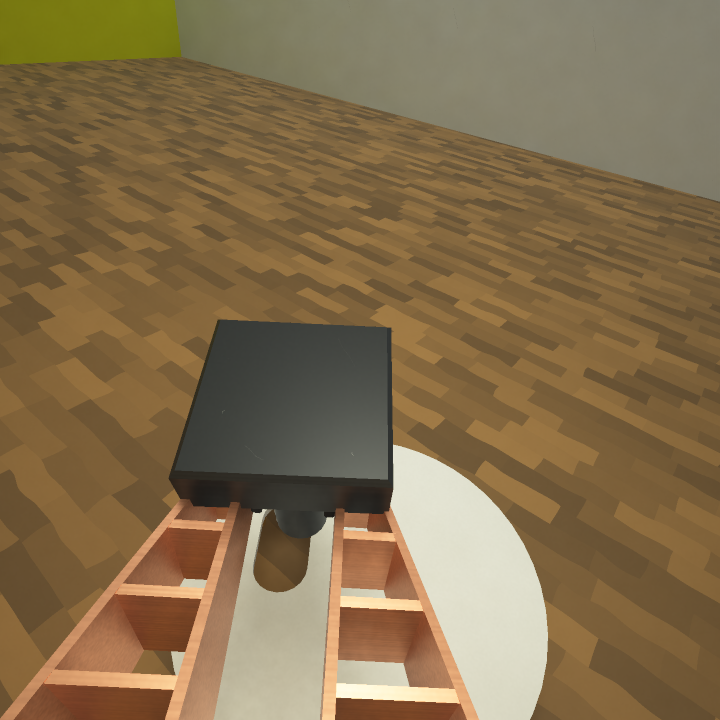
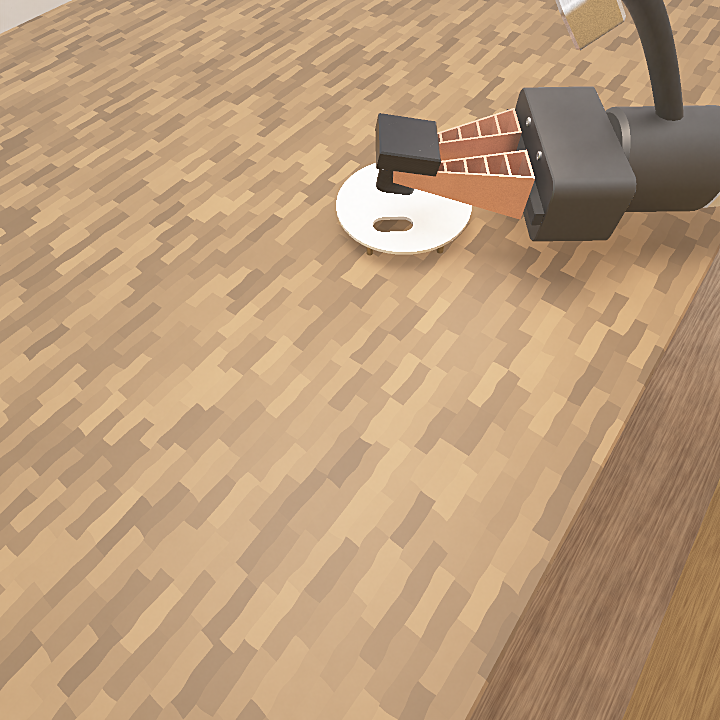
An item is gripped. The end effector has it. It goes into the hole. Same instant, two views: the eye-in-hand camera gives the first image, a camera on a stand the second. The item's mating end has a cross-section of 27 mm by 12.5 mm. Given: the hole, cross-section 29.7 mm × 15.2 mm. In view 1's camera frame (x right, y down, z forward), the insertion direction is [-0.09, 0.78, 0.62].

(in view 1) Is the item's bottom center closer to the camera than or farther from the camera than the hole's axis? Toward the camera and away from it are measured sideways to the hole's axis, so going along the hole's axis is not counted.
closer

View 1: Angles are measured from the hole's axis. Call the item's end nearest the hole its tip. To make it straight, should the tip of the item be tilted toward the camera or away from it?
The tip should be tilted 11° toward the camera.

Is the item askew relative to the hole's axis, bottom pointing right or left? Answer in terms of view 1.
right

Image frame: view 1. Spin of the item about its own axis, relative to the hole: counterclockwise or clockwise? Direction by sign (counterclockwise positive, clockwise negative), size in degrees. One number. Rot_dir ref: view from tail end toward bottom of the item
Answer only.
0
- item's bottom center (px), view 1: (305, 486)
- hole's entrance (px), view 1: (284, 542)
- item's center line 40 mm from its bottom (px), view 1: (294, 392)
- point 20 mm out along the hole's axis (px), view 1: (283, 500)
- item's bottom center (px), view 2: (394, 187)
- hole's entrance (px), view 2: (392, 224)
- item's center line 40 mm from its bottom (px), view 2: (409, 136)
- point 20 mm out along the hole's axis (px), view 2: (393, 202)
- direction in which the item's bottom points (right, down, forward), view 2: [-0.16, 0.48, 0.86]
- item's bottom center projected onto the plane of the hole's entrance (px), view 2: (393, 218)
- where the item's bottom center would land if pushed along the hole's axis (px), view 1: (303, 546)

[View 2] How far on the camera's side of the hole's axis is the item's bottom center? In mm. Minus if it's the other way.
-6

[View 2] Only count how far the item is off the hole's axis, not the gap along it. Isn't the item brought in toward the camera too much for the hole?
No
